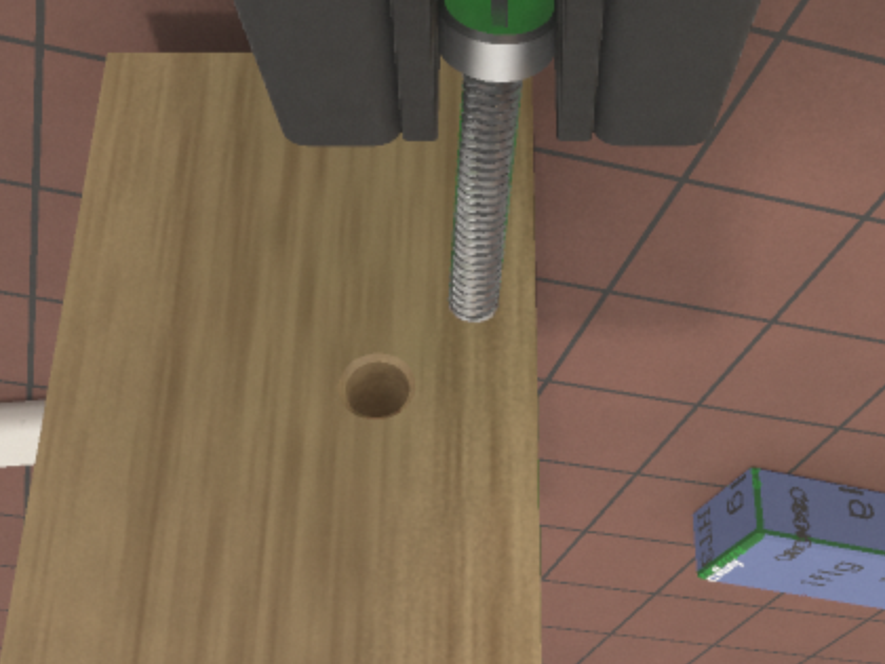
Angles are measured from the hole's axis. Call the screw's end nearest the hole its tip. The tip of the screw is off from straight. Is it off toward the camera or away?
toward

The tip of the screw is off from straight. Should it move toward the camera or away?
away

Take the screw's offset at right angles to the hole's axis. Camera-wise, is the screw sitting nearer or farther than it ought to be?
nearer

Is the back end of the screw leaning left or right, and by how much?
Right, 5.0°

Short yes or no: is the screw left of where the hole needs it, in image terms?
No

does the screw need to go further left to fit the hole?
yes
